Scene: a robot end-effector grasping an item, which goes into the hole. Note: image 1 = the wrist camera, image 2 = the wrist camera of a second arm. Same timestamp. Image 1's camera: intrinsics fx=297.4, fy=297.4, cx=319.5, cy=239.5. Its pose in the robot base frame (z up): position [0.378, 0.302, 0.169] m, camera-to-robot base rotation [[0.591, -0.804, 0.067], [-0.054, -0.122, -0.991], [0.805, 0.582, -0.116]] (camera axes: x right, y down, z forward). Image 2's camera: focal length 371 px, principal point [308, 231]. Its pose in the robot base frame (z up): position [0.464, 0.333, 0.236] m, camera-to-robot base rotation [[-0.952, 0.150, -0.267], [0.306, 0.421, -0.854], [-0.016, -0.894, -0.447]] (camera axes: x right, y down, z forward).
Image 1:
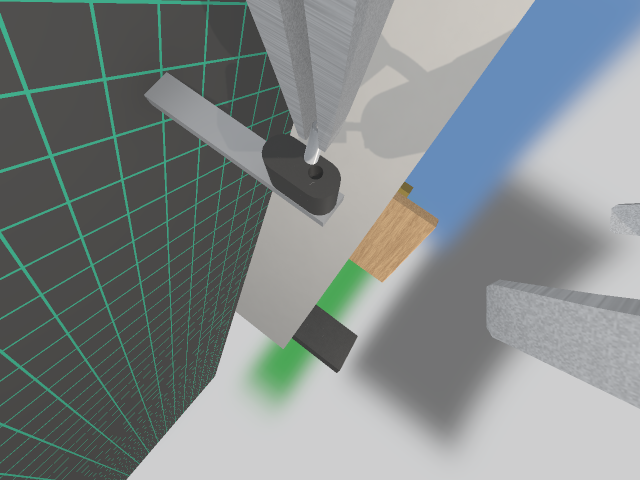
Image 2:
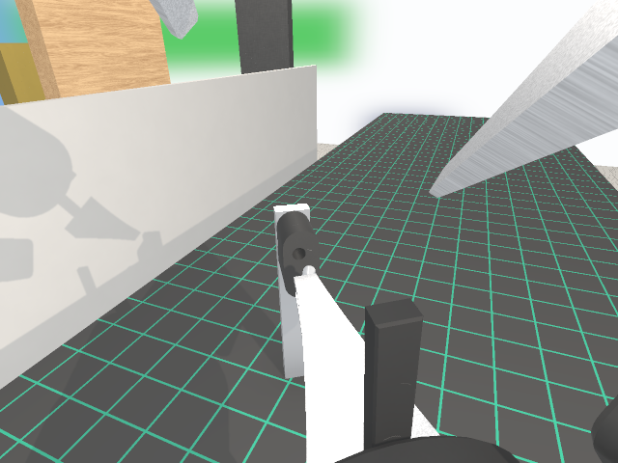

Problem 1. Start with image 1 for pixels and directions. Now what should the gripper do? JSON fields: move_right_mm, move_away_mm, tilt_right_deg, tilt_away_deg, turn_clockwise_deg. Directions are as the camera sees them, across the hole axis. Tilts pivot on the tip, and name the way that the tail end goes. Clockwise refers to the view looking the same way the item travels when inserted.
{"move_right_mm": 2.1, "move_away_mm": 1.4, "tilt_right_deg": -11, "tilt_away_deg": -9, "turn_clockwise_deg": 0}
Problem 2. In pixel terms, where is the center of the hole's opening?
[315, 172]
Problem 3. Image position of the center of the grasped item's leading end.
[310, 158]
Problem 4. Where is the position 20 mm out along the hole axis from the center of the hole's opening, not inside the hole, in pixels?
[315, 152]
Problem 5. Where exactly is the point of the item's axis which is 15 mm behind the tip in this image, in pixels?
[317, 135]
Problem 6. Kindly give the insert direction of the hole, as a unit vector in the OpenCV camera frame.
[-0.01, 0.21, 0.98]
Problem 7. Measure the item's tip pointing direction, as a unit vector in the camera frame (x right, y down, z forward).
[-0.21, 0.37, 0.91]
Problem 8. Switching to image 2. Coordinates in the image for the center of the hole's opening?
[299, 253]
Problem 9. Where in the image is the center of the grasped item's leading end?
[309, 270]
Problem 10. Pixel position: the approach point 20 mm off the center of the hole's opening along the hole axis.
[305, 272]
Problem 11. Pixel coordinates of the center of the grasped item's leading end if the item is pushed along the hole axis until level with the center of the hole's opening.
[303, 254]
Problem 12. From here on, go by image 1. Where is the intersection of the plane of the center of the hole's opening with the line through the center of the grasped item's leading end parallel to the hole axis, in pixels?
[311, 174]
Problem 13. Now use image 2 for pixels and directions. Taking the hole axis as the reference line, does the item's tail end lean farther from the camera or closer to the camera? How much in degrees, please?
Can't tell exactly from this view: somewhere between 12 degrees closer and 24 degrees farther. I'd look again from closer, or from another side.
